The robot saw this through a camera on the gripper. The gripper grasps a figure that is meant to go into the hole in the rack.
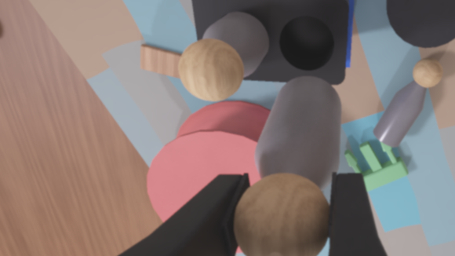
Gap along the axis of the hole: 39 mm
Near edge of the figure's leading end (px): [317, 78]
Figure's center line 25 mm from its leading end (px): [300, 143]
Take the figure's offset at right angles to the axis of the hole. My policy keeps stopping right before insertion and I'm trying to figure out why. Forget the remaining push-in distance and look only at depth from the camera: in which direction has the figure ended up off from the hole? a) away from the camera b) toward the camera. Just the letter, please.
a
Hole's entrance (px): [306, 44]
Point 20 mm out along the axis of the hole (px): [301, 58]
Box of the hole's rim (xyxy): [279, 16, 334, 70]
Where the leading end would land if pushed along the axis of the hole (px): [317, 70]
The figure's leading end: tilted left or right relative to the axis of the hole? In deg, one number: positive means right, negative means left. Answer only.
0
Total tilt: 0°
